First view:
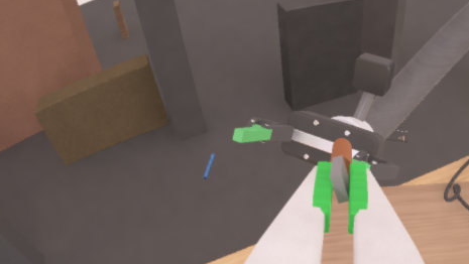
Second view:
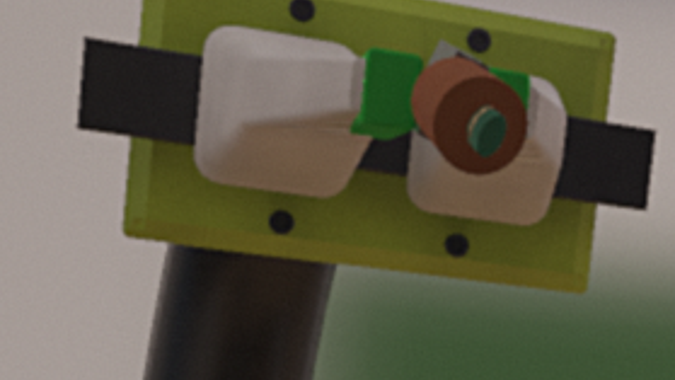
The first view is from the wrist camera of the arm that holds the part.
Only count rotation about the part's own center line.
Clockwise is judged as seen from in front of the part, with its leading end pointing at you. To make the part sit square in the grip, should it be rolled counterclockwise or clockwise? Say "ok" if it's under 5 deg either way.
counterclockwise
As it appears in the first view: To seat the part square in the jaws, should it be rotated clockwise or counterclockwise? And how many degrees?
clockwise, 18 deg
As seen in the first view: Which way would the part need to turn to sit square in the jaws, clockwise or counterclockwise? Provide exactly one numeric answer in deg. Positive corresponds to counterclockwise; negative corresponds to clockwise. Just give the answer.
-18
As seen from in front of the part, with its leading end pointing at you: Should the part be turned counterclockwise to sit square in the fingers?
yes
